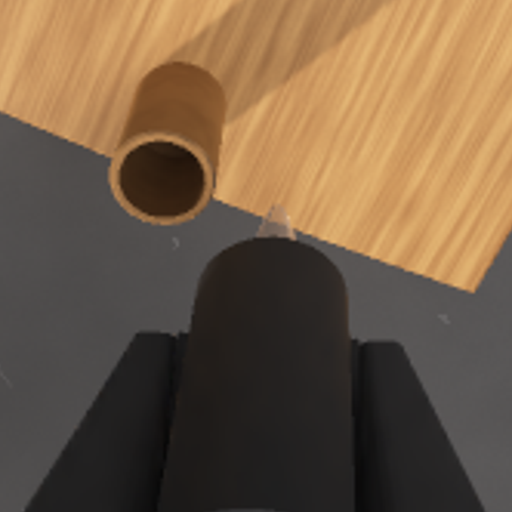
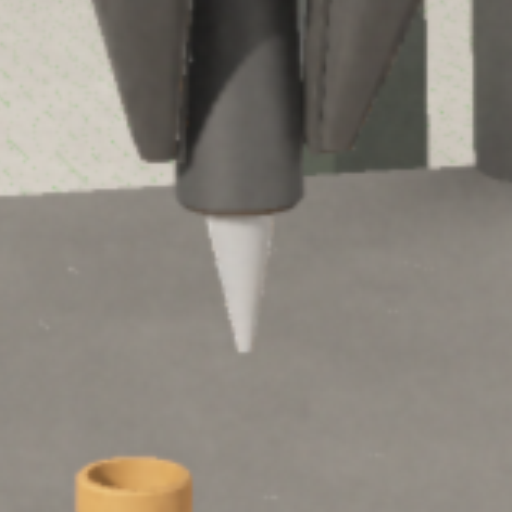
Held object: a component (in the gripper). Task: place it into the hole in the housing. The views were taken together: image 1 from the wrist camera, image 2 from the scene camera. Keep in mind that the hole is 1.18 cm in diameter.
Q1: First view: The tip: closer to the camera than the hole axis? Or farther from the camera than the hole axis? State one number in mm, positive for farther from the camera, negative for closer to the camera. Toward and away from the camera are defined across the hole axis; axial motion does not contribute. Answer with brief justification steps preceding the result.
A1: The first view: tip at [277, 210], hole at [162, 180]
The second view: tip at [245, 349], hole at [133, 474]
Let g be the gap along the axis, d the offset away from the first view's camera, and s the offset to the right in the first view
s ≈ 15.1 mm
In the first view it looks 0.5 mm out along the axis: 0.47 g + 0.88 d - 0.09 s = 0.5
In the second view it looks 15.4 mm out along the axis: 0.95 g - 0.31 d + 0.03 s = 15.4
Solving: g = 14.0 mm, d = -5.4 mm
Final answer: -5.4
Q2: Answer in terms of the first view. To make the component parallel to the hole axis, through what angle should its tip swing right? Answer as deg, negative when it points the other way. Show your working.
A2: Tip at [277, 210]
50 mm back along its center line: [257, 493]
If it were straight, that would be at [265, 492]
The difference has a component of 7.1 px left
At about 11.98 px/mm, that's 7.1 / 11.98 = 0.6 mm
Its tail end leans asin(0.6 / 50) = 1° that way, so its tip points right
Final answer: -1
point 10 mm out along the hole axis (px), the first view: [153, 215]
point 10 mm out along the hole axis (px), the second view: [131, 396]
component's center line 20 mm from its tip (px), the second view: [239, 195]
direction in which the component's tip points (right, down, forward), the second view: [0.05, 0.99, 0.12]
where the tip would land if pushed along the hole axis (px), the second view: [247, 456]
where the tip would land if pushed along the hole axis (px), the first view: [279, 159]
